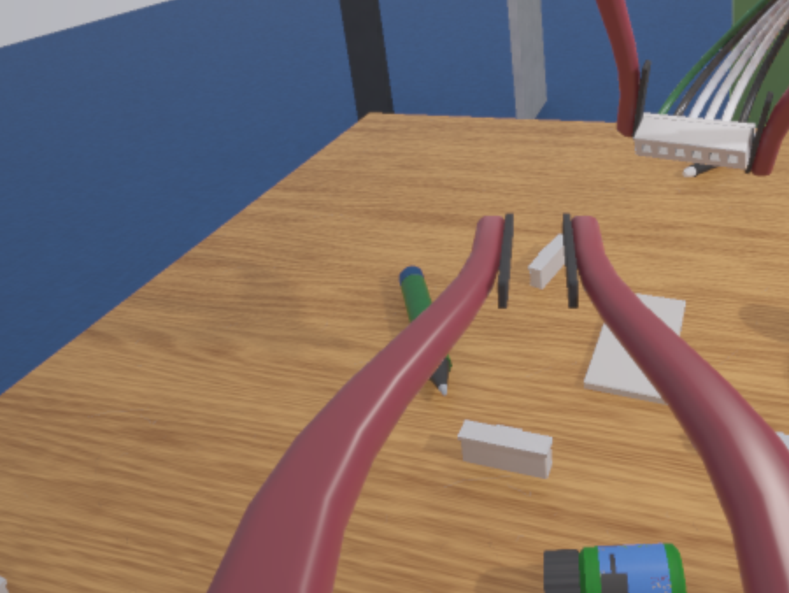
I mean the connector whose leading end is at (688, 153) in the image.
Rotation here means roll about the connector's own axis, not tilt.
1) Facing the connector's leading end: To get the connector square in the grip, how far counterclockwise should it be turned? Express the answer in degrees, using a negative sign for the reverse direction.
-13

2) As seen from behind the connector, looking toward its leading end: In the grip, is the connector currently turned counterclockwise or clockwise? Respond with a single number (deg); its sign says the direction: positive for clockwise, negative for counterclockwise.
13

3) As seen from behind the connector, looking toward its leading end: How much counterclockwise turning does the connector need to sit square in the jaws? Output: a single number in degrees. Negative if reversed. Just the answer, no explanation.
13

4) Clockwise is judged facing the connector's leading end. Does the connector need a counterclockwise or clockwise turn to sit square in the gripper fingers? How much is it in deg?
13 degrees clockwise
